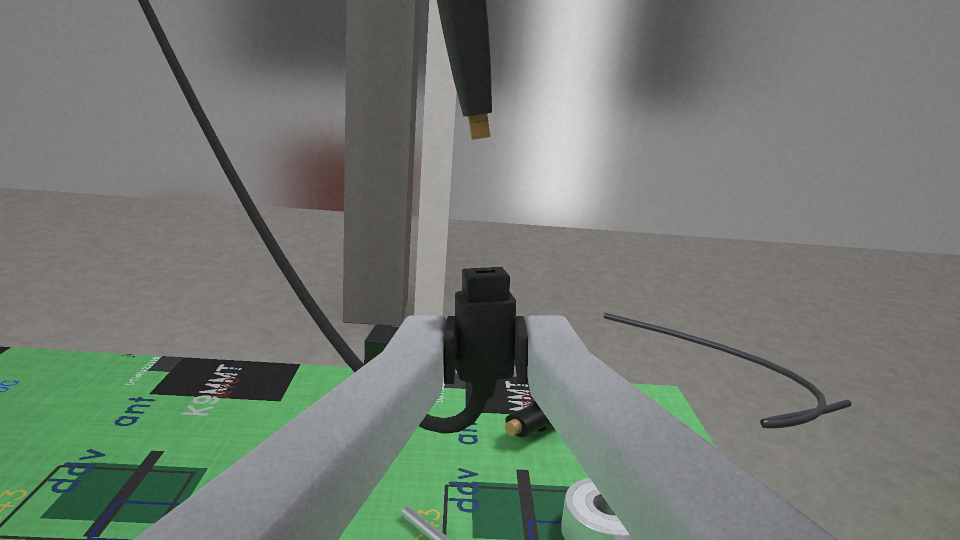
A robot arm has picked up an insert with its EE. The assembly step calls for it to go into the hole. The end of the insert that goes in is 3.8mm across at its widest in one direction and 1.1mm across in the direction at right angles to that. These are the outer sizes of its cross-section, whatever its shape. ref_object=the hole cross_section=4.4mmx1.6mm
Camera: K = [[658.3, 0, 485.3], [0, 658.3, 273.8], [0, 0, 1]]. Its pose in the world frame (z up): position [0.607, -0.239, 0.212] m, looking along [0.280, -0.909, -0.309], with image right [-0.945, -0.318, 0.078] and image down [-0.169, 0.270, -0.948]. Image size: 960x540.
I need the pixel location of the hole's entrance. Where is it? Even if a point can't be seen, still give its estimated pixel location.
(485, 271)
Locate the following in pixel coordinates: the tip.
(480, 138)
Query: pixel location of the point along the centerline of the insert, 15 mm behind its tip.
(470, 62)
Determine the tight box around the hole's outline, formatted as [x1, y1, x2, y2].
[475, 270, 496, 273]
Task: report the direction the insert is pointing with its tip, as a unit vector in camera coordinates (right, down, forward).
[0.14, 0.95, 0.28]
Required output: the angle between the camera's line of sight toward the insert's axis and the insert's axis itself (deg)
85°
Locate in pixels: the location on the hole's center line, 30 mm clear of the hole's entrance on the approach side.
(488, 132)
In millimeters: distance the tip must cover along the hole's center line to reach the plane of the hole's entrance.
29 mm
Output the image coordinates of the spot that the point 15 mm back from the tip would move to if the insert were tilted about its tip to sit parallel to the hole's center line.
(482, 61)
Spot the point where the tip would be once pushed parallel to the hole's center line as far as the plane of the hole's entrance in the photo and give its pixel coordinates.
(478, 271)
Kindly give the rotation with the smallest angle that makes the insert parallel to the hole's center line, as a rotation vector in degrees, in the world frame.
[1, -9, 0]
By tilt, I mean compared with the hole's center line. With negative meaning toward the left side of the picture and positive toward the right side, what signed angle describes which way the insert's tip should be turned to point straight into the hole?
-9°
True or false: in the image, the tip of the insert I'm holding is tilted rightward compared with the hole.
True
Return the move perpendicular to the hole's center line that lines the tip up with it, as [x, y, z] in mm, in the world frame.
[-1.3, -0.7, 0.1]
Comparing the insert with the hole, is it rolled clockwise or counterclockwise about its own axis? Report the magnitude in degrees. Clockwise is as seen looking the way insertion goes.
counterclockwise, 3°
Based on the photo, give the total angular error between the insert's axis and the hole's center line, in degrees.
9°
